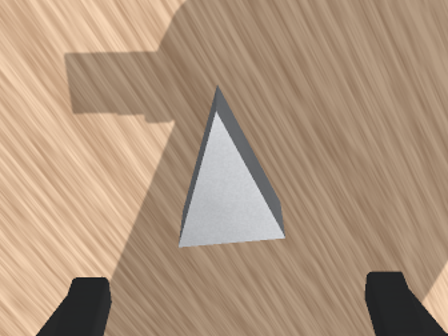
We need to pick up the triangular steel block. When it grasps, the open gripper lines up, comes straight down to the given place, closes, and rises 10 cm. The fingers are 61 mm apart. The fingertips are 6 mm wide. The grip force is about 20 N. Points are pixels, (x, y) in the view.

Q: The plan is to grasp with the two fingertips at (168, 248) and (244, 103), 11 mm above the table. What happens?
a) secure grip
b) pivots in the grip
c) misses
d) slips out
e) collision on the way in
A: a
